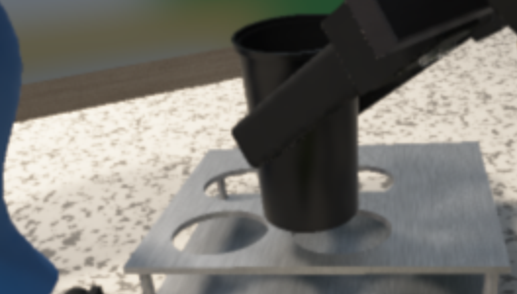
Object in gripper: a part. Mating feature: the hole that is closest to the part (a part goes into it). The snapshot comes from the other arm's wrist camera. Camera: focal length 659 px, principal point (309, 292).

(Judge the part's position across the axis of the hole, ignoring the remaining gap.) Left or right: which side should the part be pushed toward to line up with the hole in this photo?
right
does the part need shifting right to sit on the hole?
yes
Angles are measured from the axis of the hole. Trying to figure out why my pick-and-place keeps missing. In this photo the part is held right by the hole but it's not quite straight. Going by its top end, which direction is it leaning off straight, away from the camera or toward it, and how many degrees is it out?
Toward the camera, 6°
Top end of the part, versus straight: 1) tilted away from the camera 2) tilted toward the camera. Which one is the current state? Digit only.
2
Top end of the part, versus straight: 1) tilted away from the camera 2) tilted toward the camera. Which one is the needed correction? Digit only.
1
